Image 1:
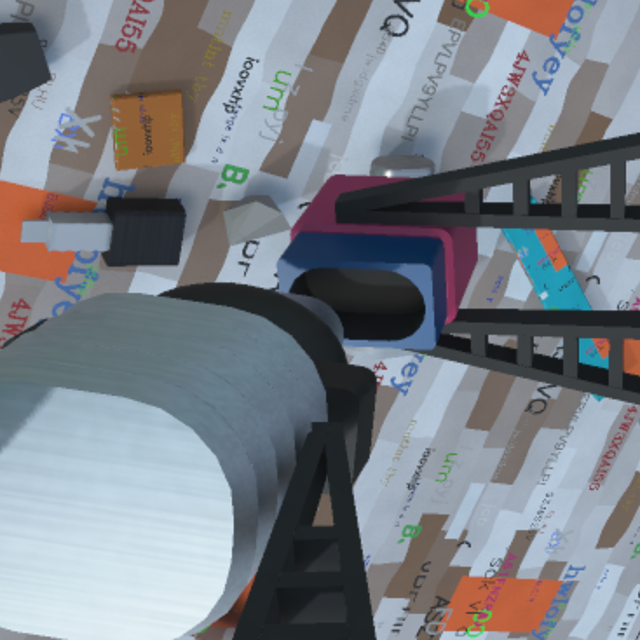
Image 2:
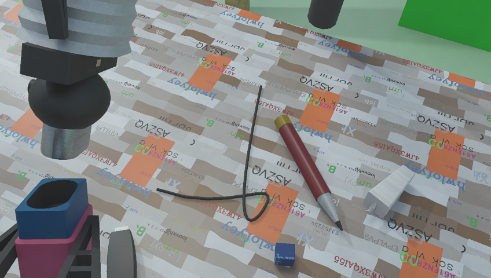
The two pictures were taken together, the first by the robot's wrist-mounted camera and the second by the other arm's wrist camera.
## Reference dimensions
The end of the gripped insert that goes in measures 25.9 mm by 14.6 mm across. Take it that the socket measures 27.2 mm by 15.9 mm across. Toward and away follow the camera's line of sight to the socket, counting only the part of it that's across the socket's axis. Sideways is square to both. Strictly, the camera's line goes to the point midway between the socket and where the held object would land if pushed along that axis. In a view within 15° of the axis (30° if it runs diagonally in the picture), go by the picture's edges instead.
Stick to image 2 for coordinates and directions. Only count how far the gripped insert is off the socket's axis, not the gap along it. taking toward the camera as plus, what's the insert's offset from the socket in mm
-9.1 mm
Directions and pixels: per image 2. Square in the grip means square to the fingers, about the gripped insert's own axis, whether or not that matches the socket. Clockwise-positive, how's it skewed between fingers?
+8°
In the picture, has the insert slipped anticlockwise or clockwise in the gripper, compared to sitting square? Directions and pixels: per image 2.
clockwise
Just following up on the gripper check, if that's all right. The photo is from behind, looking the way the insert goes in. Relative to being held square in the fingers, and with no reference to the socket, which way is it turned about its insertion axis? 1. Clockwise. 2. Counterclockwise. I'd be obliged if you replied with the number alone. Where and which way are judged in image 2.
1
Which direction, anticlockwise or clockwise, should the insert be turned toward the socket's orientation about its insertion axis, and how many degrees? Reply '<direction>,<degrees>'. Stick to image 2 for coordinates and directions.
anticlockwise,6
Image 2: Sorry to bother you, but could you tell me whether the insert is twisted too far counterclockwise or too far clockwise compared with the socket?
Clockwise
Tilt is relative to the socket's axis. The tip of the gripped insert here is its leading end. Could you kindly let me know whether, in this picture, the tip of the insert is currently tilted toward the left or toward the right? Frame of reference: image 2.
The tip is tilted toward the left.
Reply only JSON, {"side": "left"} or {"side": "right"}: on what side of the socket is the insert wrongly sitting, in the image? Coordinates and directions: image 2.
{"side": "right"}
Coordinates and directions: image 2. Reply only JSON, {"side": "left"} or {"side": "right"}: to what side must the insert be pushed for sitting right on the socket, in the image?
{"side": "left"}
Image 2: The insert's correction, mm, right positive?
-6.4 mm
